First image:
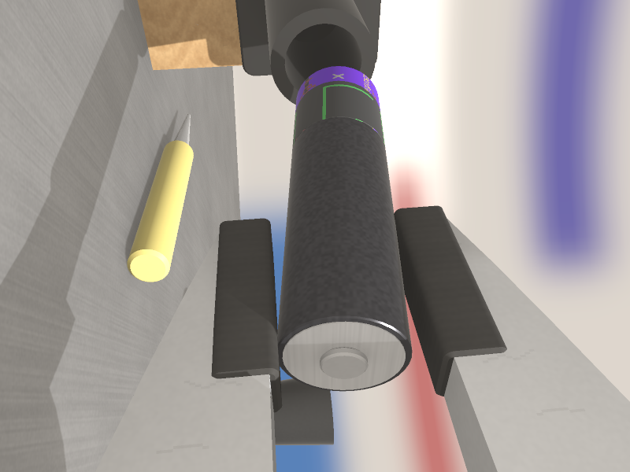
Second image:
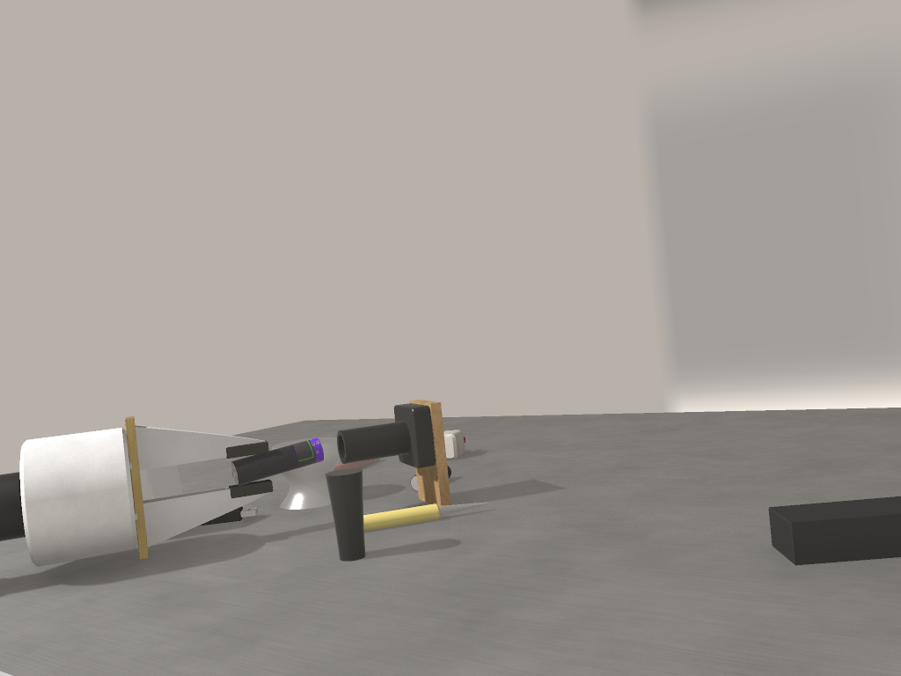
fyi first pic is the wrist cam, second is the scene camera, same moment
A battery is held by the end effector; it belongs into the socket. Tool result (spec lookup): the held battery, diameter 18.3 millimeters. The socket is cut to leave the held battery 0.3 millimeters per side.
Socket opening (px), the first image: (323, 62)
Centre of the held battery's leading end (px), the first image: (337, 103)
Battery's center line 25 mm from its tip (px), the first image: (339, 173)
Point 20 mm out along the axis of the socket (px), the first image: (333, 100)
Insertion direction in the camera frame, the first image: [-0.10, -0.64, 0.76]
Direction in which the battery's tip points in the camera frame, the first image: [0.02, -0.70, 0.71]
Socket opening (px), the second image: (341, 447)
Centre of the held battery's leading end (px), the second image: (319, 449)
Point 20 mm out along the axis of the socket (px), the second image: (315, 451)
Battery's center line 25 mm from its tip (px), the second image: (288, 458)
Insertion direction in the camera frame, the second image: [0.92, -0.10, 0.38]
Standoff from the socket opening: 17 mm
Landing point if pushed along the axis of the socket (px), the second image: (342, 445)
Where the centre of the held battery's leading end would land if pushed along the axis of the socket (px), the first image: (328, 71)
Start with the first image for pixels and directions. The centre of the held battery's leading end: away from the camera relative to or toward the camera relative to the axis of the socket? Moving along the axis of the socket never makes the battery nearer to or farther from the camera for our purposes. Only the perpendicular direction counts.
Away
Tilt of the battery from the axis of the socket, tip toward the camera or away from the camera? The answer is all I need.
Toward
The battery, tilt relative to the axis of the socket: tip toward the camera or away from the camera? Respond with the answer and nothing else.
Toward
